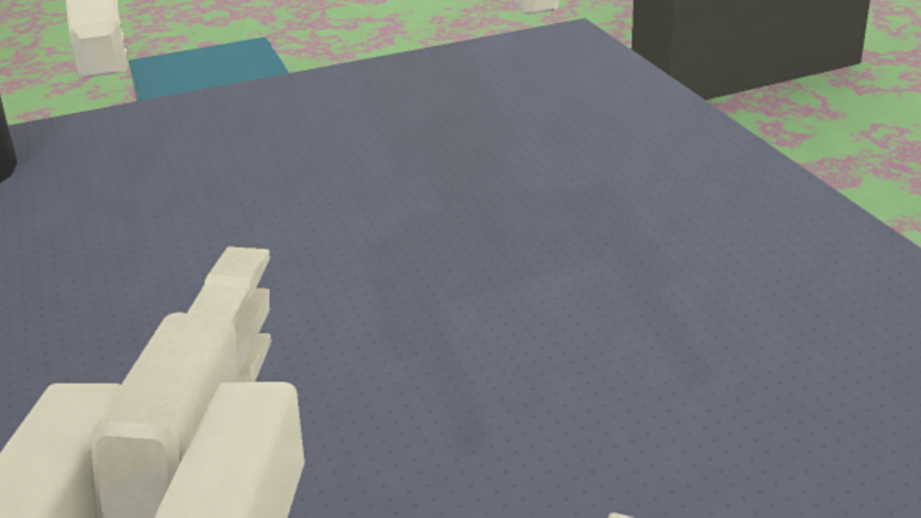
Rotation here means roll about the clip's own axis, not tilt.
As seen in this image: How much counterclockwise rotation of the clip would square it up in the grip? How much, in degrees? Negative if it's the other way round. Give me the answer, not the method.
+4.7

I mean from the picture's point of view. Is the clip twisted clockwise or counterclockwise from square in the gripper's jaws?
Clockwise

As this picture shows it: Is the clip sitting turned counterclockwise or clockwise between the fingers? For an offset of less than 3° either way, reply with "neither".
Clockwise
